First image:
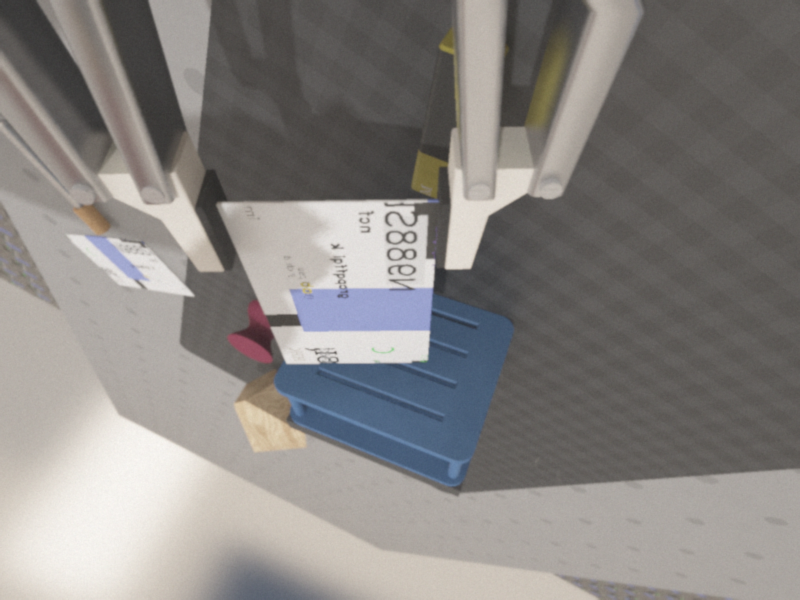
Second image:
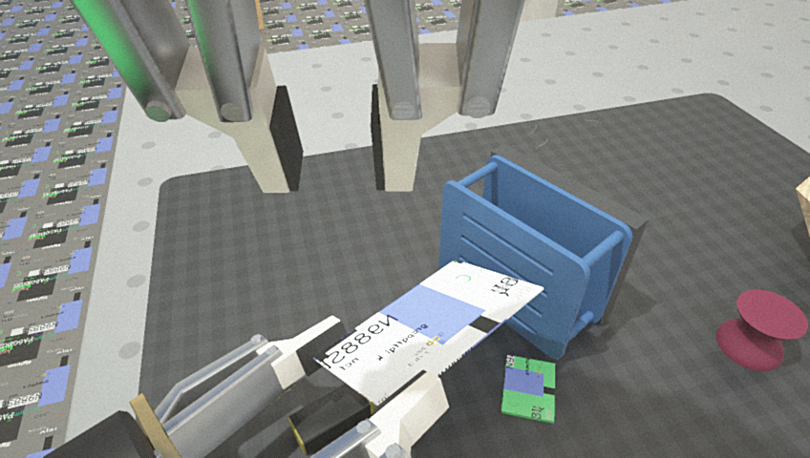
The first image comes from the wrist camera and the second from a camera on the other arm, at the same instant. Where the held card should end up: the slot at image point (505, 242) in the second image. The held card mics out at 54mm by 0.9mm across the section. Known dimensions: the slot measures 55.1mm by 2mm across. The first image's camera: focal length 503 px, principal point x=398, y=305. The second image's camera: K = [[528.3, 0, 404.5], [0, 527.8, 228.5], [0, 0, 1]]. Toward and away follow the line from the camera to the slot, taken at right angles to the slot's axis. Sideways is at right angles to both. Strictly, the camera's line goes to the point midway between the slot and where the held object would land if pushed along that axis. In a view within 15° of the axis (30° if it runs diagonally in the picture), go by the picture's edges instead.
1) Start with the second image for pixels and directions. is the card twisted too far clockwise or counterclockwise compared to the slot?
counterclockwise
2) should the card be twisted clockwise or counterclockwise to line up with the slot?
clockwise
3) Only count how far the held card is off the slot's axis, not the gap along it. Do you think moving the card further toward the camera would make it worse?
Yes
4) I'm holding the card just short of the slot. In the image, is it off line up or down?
down
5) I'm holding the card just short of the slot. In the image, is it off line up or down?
down
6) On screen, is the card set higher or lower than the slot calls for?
lower
